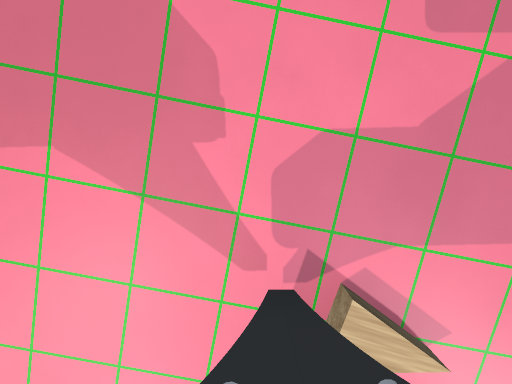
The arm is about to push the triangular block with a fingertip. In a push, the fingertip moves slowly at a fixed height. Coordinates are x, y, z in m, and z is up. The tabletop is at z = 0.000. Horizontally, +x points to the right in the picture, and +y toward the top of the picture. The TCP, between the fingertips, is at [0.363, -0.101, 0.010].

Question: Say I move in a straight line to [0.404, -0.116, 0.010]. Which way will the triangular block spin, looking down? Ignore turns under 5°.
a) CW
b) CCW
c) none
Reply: a

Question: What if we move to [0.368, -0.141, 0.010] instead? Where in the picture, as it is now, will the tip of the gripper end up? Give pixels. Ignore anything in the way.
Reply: [291, 369]

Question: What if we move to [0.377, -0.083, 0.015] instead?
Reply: [313, 266]
